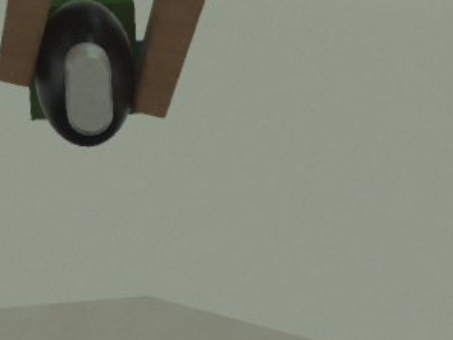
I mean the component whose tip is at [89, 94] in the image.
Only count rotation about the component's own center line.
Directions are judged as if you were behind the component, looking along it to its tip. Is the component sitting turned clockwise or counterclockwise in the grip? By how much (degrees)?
clockwise, 16.7°
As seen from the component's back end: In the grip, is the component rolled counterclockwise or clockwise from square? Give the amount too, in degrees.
clockwise, 16.7°
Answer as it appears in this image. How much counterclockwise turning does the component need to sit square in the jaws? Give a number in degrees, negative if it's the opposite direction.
-16.7
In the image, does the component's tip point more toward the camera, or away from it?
toward
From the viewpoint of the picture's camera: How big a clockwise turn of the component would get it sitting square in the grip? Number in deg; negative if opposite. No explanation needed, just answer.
+16.7
